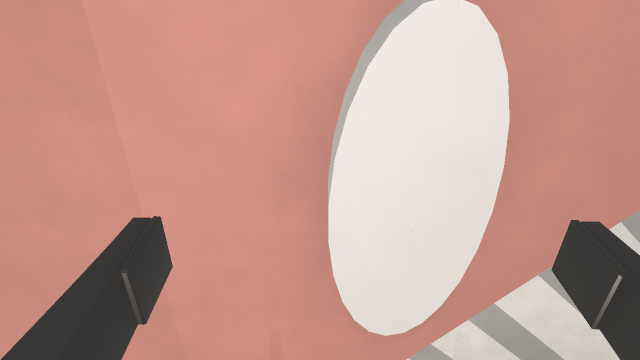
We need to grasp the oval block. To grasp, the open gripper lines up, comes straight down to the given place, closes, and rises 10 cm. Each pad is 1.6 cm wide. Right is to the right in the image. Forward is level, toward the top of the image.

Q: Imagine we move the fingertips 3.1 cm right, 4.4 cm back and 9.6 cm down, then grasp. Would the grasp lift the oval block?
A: Yes
